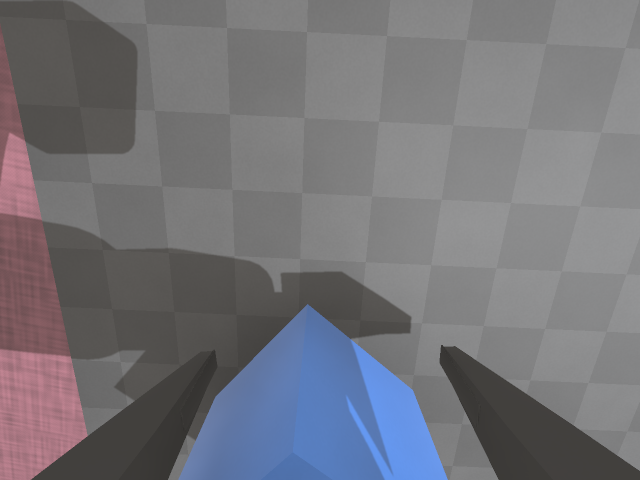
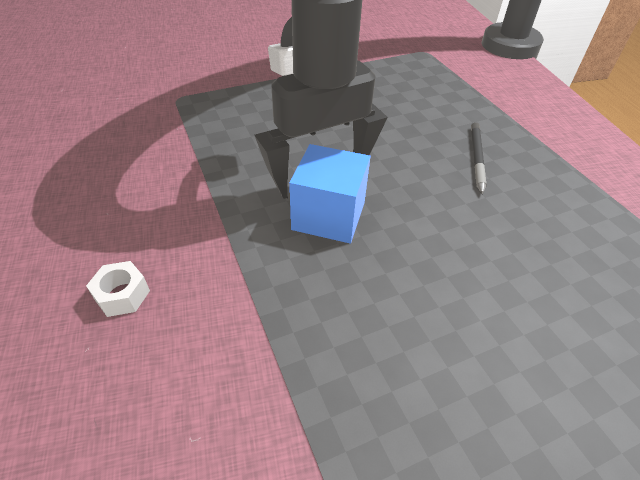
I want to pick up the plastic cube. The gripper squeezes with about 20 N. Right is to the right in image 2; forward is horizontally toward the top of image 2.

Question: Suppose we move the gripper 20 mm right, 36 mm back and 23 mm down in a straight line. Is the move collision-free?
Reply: No.
